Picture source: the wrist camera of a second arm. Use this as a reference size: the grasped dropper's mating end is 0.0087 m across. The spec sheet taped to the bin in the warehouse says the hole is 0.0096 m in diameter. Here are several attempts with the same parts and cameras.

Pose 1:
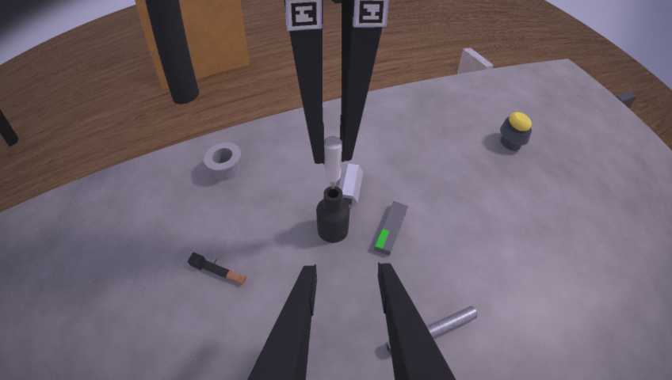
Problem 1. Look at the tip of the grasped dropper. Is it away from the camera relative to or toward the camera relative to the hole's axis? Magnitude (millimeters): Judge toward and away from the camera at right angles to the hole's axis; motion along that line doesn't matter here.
Toward, 2 mm
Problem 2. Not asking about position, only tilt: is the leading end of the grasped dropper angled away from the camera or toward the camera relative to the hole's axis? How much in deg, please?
Away, 6 deg
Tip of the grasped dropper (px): (332, 188)
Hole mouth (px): (333, 193)
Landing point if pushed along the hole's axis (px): (332, 195)
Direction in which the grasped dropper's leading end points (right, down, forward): [-0.01, 0.56, 0.83]
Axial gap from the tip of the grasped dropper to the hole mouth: 9 mm

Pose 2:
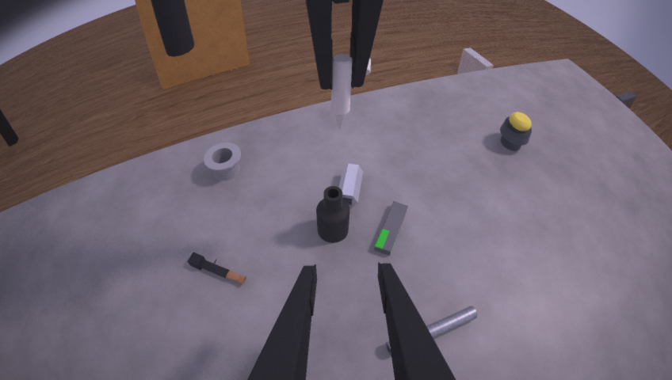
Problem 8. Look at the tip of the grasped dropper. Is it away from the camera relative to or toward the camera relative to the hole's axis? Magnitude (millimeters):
Away, 4 mm
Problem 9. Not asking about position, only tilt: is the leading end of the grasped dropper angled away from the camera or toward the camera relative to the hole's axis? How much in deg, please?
0 deg
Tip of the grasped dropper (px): (339, 128)
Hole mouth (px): (333, 193)
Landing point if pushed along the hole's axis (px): (338, 189)
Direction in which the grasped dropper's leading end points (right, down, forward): [-0.02, 0.64, 0.77]
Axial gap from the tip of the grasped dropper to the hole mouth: 65 mm

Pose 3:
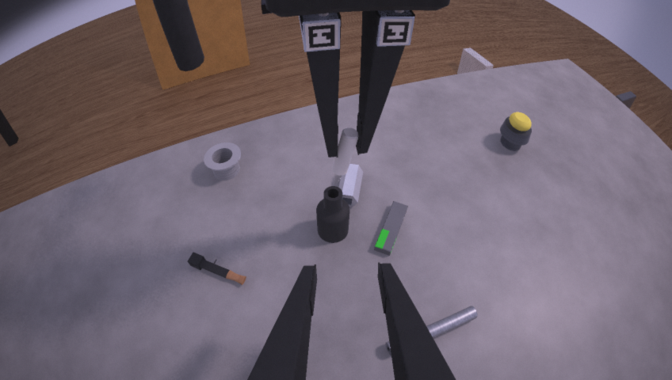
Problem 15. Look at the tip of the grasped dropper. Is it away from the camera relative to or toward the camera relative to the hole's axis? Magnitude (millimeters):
Away, 4 mm
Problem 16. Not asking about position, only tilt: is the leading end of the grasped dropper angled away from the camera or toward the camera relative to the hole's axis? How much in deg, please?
Toward, 2 deg
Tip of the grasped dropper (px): (335, 184)
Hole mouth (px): (333, 193)
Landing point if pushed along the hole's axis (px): (335, 189)
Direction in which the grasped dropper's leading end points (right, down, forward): [-0.20, 0.64, 0.74]
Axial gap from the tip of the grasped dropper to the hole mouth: 7 mm

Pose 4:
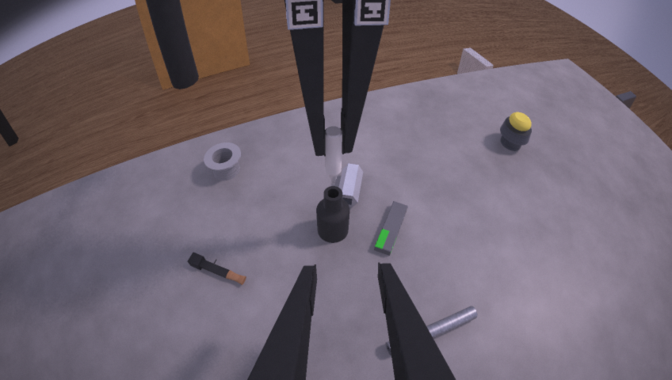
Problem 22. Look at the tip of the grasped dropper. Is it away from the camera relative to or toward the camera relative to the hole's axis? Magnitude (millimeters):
0 mm
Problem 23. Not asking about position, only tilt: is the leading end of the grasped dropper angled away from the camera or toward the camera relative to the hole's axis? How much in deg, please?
0 deg
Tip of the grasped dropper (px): (333, 184)
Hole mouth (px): (333, 193)
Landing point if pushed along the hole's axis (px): (333, 193)
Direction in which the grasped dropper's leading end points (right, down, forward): [-0.01, 0.64, 0.77]
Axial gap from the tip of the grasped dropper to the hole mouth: 12 mm

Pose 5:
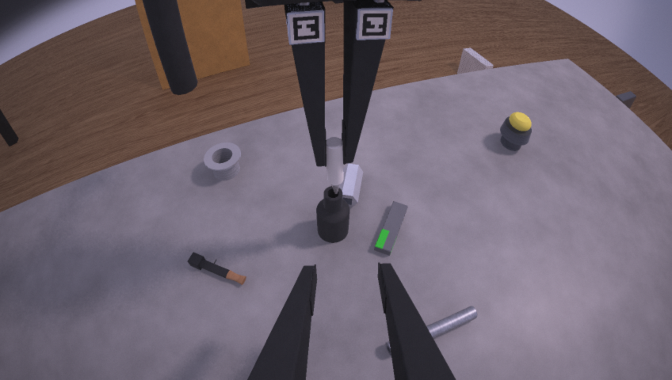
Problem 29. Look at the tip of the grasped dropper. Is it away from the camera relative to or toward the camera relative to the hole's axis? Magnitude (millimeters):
Toward, 4 mm
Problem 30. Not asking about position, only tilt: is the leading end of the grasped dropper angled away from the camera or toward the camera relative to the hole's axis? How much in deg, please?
0 deg
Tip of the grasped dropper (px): (336, 193)
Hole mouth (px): (333, 193)
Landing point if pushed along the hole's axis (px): (336, 197)
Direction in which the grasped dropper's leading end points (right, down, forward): [0.03, 0.64, 0.77]
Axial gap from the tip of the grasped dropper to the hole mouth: 6 mm
